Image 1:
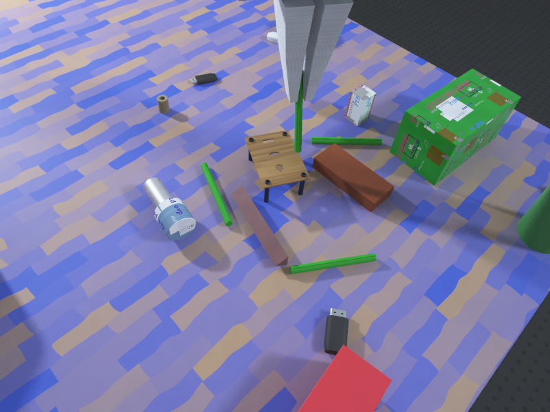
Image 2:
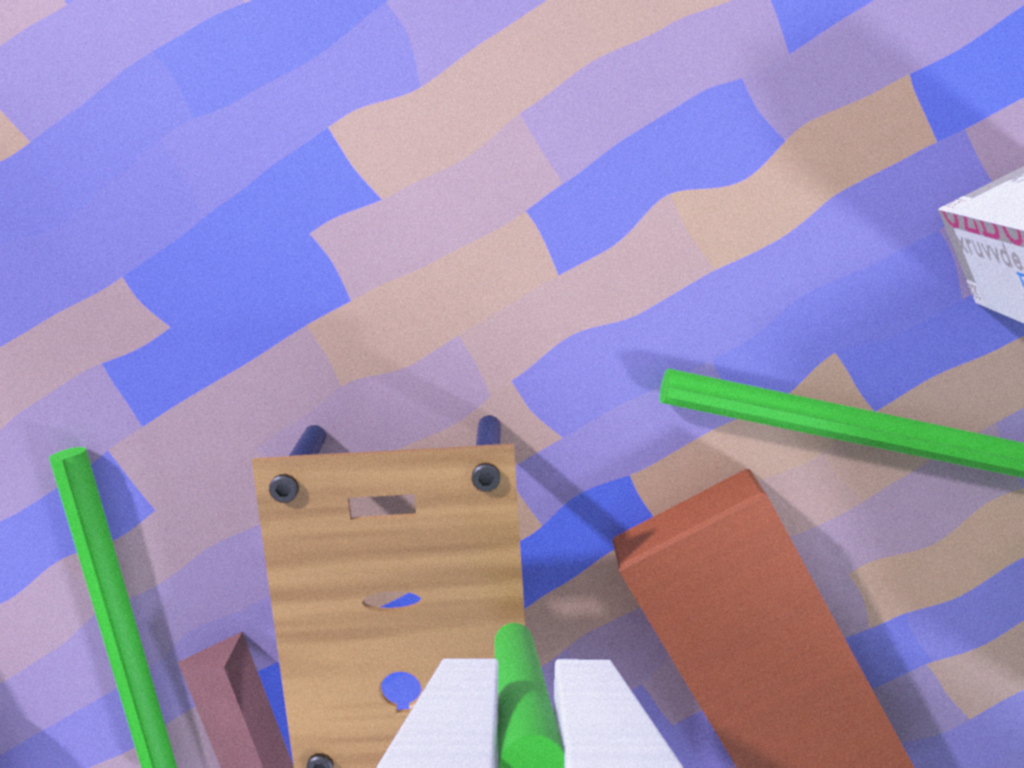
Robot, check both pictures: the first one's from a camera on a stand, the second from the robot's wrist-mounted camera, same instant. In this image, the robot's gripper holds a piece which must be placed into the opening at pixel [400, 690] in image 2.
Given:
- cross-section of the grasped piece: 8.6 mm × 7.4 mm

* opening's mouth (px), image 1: (279, 167)
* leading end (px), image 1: (297, 150)
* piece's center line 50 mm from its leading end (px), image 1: (298, 103)
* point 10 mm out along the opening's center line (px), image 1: (280, 160)
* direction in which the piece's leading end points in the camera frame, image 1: [0.01, 0.85, 0.53]
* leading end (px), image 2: (513, 642)
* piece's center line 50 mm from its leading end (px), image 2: (523, 703)
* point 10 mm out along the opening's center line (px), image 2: (395, 721)
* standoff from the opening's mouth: 0.006 m
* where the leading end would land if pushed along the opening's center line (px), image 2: (513, 627)
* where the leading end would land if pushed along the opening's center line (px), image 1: (297, 154)
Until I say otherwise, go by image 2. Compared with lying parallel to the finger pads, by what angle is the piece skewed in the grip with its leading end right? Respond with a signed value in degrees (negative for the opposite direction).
-1.2
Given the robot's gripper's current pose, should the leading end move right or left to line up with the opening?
left
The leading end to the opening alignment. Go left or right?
left
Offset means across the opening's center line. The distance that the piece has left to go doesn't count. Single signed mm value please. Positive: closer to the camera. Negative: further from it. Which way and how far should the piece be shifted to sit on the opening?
-16
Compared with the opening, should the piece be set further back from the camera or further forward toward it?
Further back
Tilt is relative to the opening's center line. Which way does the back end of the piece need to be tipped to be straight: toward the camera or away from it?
The back end needs to be tipped away from the camera.
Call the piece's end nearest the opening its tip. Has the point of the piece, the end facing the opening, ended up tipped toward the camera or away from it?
Away from it
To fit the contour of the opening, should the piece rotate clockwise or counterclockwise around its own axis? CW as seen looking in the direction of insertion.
counterclockwise
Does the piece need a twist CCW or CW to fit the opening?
It needs a 3.7° twist CCW.
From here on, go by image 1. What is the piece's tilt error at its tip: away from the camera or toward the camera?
The tip is off by 20.4° toward the camera.
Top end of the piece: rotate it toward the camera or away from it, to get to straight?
Toward
